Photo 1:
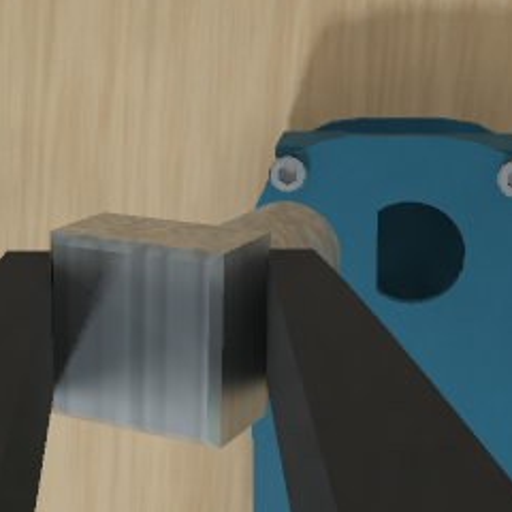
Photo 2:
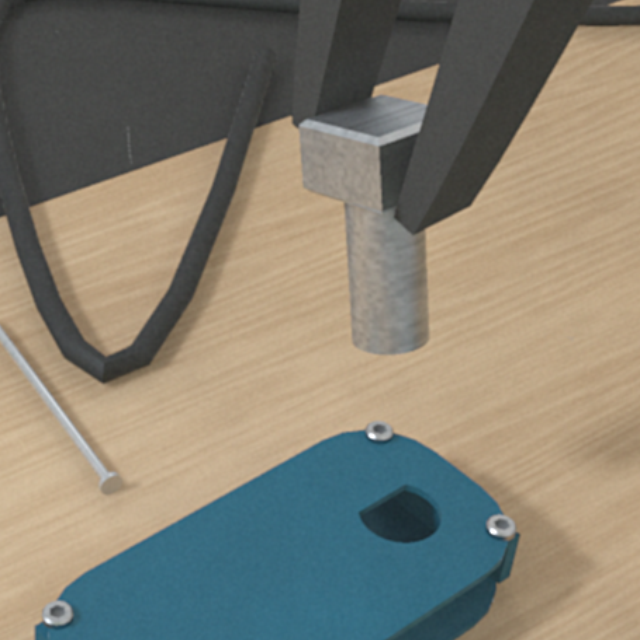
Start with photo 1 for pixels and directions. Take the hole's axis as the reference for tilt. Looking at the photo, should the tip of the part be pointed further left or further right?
It should be pointed further left.

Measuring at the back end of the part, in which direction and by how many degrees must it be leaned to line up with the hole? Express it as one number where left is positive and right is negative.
-17°

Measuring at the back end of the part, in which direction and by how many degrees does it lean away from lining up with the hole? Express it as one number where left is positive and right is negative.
+17°

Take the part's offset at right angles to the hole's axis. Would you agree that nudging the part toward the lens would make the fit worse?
Yes

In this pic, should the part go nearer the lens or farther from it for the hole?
Farther

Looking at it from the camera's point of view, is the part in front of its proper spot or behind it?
front

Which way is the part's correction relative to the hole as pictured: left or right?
Right

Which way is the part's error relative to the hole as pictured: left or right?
Left
